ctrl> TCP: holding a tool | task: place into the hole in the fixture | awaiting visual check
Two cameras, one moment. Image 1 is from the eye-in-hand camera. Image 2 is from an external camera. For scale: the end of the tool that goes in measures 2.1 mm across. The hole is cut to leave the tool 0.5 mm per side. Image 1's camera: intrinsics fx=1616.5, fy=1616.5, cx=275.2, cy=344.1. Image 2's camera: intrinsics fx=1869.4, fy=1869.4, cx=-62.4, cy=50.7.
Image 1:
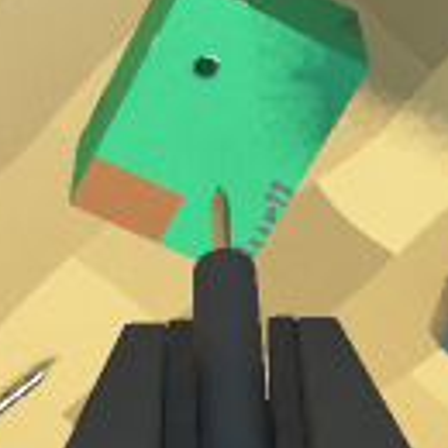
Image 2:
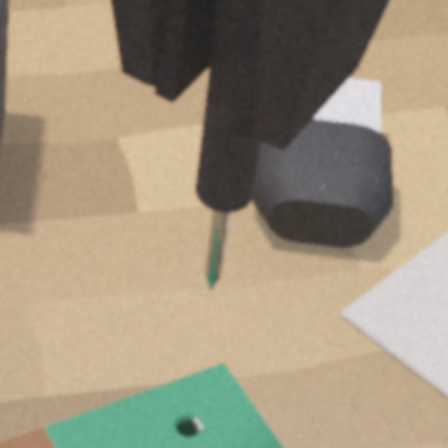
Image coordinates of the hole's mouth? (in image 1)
[206, 68]
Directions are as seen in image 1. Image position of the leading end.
[219, 187]
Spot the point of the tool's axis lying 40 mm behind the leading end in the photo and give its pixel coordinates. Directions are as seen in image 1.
[232, 402]
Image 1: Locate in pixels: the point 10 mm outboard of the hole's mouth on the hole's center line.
[206, 100]
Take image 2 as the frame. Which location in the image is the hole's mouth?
[187, 426]
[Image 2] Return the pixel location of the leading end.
[210, 289]
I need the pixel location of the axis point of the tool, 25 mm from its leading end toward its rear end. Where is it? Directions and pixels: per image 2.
[229, 151]
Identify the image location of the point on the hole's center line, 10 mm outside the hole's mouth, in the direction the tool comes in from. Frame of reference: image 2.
[194, 378]
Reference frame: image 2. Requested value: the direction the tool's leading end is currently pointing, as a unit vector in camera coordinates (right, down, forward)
[0.02, 0.71, 0.70]
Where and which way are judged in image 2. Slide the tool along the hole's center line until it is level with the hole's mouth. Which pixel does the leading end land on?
[188, 440]
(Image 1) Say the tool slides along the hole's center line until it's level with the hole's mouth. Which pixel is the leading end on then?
[216, 82]
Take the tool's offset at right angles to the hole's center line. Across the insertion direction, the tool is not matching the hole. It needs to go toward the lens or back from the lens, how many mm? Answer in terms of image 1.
Toward the lens, 1.9 mm.
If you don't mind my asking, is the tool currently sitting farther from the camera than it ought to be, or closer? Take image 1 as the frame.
farther
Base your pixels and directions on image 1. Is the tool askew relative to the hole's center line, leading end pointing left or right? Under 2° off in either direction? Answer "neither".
neither
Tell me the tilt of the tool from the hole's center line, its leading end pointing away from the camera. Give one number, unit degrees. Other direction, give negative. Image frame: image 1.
-3
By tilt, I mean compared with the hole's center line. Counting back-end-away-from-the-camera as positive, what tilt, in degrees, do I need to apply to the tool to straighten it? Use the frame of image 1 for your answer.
-3 degrees
